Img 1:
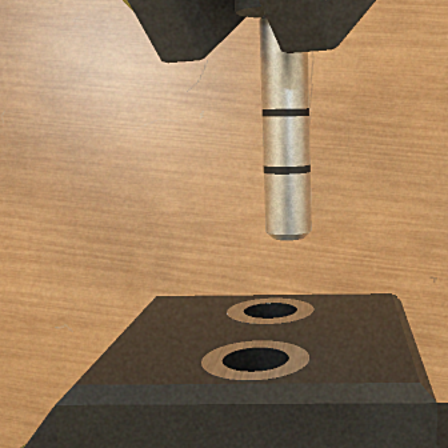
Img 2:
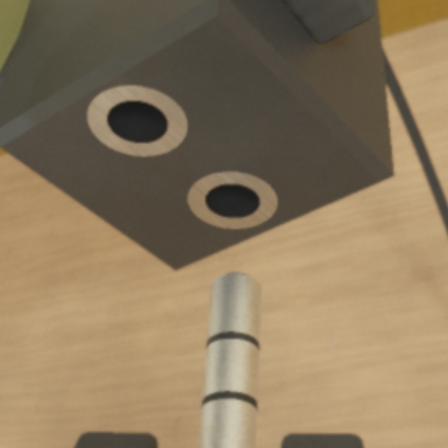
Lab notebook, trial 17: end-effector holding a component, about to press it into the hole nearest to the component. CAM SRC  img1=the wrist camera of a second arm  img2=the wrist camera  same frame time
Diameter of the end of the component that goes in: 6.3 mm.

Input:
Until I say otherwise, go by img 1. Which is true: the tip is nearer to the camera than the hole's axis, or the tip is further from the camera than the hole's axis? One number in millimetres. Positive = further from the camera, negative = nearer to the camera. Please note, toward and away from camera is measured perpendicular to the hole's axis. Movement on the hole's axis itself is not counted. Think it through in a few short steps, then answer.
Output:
Img 1: tip at x=288, y=237, hole at x=270, y=310
Img 2: tip at x=236, y=281, hole at x=232, y=201
Let g be the gap along the axis, d the offset away from img 1's camera, and s the offset to the right in img 1
s ≈ 2.7 mm
In img 1 it looks 9.8 mm out along the axis: 0.96 g + 0.29 d = 9.8
In img 2 it looks 1.2 mm across the axis (right is positive): 0.72 d - 0.7 s = 1.2
Solving: g = 8.9 mm, d = 4.3 mm
Answer: +4.3
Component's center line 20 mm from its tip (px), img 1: x=285, y=89
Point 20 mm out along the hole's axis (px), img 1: x=266, y=159
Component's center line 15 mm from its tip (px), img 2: x=230, y=391
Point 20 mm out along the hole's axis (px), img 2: x=223, y=338
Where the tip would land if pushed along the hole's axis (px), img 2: x=239, y=225
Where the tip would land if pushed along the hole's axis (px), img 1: x=290, y=300
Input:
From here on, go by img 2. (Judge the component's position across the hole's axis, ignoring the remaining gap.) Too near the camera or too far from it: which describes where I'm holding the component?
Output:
Too far from it.
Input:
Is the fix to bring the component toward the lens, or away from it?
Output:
Toward the lens, 5.0 mm.
